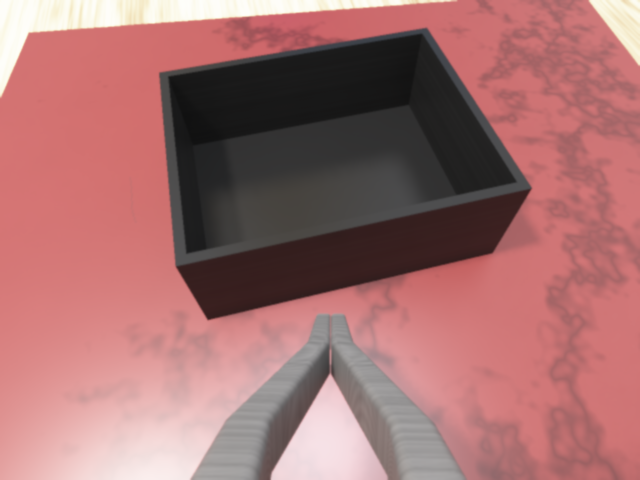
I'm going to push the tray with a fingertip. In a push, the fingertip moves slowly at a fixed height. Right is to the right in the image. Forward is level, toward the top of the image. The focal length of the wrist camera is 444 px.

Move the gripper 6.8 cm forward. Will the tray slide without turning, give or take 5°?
Yes.

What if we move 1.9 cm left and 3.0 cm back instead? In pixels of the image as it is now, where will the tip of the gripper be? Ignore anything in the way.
[265, 426]

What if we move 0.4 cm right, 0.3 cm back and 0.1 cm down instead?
[343, 339]
